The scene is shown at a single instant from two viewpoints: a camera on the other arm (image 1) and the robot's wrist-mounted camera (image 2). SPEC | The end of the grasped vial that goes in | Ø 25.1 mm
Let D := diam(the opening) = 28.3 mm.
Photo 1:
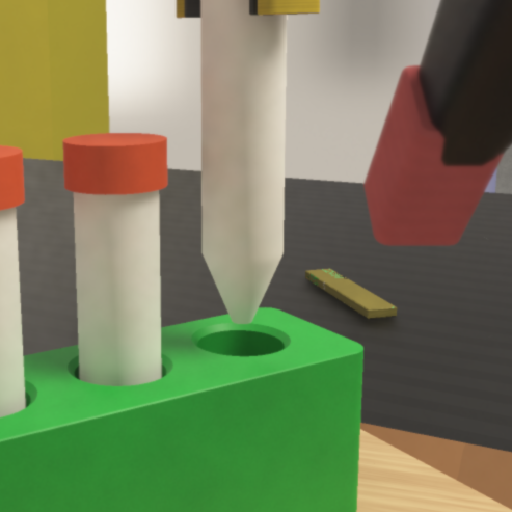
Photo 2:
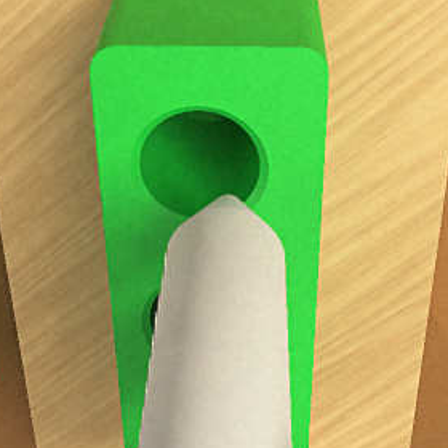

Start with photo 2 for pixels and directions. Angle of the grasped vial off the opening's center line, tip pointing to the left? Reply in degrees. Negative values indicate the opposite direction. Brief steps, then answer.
Tip at (228, 206)
50 mm back along its center line: (221, 341)
If it were straight, that would be at (222, 341)
The difference has a component of 1.3 px to the left
At about 5.34 px/mm, that's 1.3 / 5.34 = 0.2 mm
Its tail end leans asin(0.2 / 50) = 0° that way
Answer: 0
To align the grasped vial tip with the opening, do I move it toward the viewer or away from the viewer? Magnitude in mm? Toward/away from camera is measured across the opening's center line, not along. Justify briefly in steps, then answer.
Photo 2: tip at (228, 206), opening at (199, 170)
Photo 1: tip at (242, 321), opening at (240, 338)
Let g be the gap along the axis, d the offset away from photo 2's camera, and s the offset to the right in photo 2
s ≈ 7.2 mm
In photo 2 it looks 7.5 mm out along the axis: 0.47 g + 0.88 d - 0.03 s = 7.5
In photo 1 it looks 5.6 mm out along the axis: 0.94 g - 0.18 d - 0.29 s = 5.6
Solving: g = 8.9 mm, d = 4.0 mm
Answer: Toward, 4.0 mm
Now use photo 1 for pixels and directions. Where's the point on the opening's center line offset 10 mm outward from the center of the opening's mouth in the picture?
(240, 309)
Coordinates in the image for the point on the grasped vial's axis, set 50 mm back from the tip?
(242, 164)
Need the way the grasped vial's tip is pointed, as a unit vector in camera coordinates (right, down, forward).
[0.03, 0.97, 0.22]
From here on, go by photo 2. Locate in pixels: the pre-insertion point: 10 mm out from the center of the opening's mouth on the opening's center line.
(197, 191)
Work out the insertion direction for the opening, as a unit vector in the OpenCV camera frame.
[-0.01, -0.59, 0.81]
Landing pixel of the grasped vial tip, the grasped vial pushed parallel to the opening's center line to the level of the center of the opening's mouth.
(229, 187)
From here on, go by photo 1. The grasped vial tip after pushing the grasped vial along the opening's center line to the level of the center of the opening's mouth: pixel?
(241, 347)
